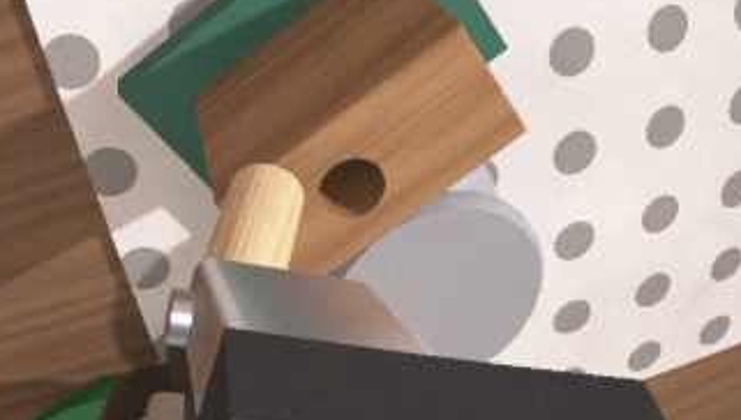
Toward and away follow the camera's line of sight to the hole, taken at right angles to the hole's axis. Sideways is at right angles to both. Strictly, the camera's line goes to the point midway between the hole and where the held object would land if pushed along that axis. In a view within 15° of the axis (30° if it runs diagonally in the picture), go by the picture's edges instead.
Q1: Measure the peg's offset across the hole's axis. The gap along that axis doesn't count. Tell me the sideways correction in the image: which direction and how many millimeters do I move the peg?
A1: Right, 13 mm
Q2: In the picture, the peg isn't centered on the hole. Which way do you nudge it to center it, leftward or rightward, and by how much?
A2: Rightward, 13 mm
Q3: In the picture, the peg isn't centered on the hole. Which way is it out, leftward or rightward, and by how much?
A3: Leftward, 13 mm
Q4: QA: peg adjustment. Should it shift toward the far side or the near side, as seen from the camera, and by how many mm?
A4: Far side, 11 mm
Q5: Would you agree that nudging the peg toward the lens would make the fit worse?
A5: Yes
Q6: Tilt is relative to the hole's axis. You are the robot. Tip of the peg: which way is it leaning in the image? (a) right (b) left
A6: a
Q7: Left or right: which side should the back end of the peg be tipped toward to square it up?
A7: Right
